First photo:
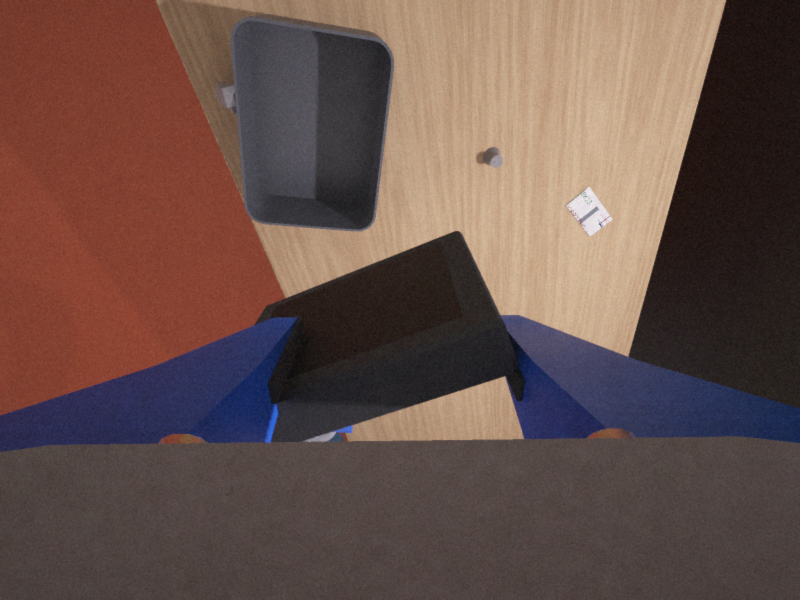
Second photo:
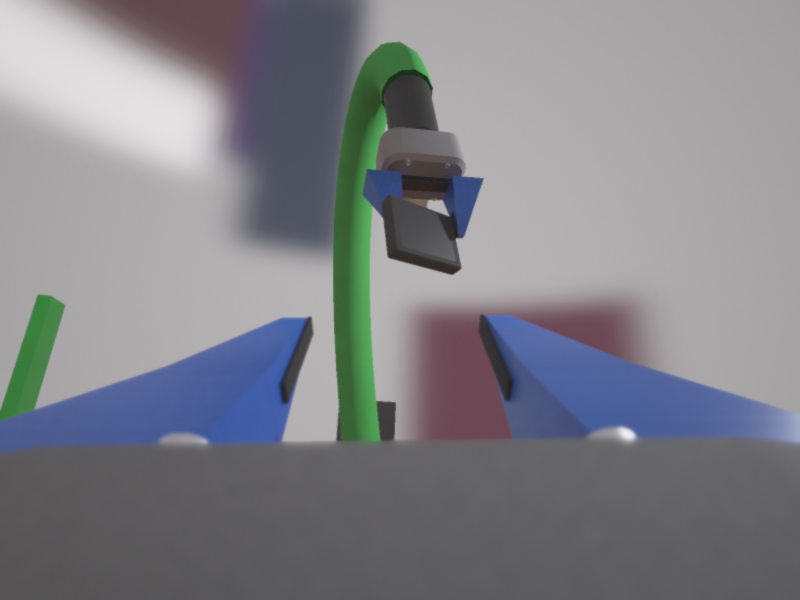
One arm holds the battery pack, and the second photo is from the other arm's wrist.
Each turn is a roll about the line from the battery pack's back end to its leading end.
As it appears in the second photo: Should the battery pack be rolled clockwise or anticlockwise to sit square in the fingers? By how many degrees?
anticlockwise, 22 degrees
